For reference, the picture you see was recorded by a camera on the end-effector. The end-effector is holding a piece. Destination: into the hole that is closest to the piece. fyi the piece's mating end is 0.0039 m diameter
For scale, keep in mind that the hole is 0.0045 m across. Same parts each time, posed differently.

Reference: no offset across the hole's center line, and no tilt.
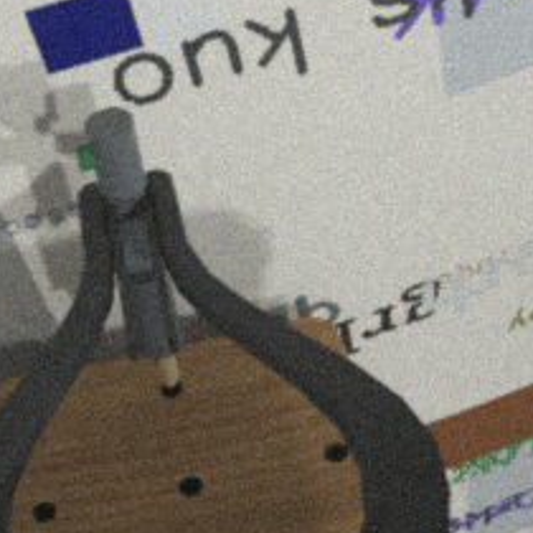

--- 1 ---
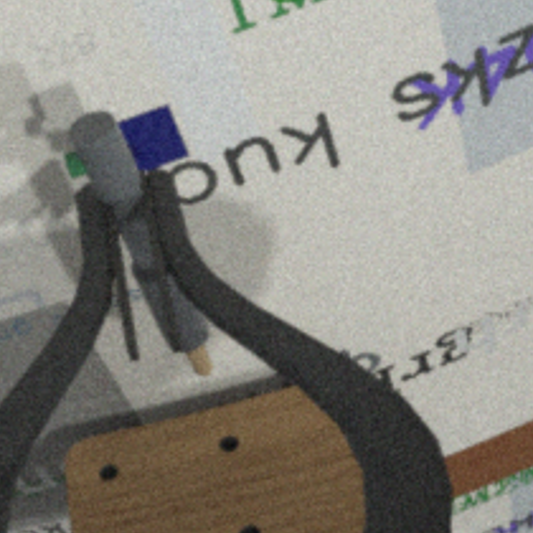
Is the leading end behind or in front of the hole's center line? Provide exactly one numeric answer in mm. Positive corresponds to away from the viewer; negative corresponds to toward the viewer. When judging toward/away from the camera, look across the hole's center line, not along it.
-1.1
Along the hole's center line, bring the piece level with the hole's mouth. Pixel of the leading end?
(230, 448)

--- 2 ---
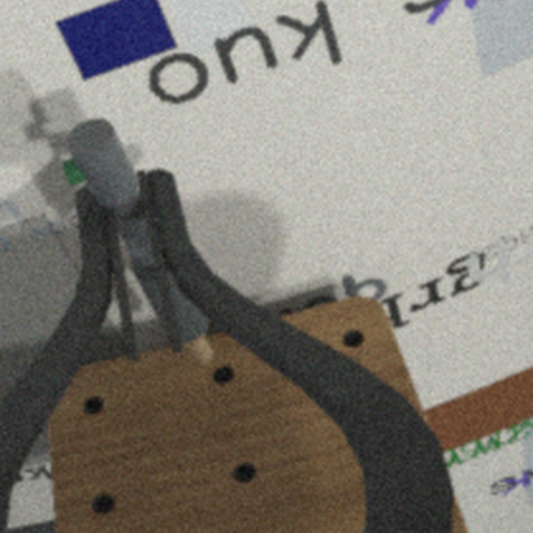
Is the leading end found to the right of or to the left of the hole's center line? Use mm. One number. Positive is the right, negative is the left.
-2.4
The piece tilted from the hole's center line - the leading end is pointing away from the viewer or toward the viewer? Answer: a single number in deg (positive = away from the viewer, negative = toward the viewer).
2.0
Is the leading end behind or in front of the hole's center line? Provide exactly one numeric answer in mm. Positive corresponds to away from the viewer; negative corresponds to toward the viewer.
1.9
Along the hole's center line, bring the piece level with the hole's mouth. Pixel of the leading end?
(209, 371)

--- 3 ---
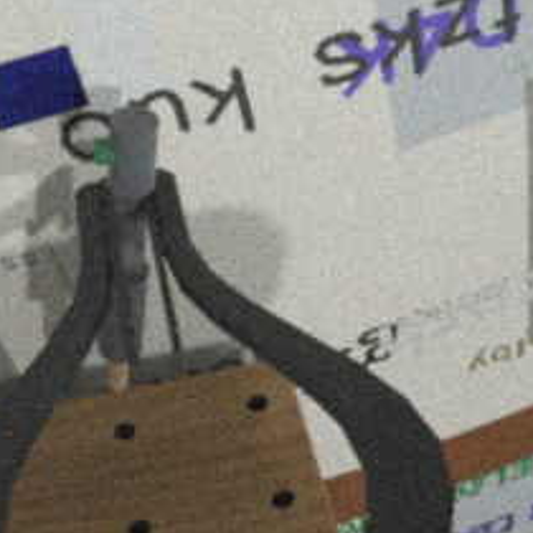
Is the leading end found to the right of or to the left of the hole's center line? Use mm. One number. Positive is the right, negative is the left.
0.9
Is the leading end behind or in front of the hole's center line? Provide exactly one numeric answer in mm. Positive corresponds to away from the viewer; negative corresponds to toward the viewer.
3.2
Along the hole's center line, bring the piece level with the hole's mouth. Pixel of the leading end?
(125, 417)
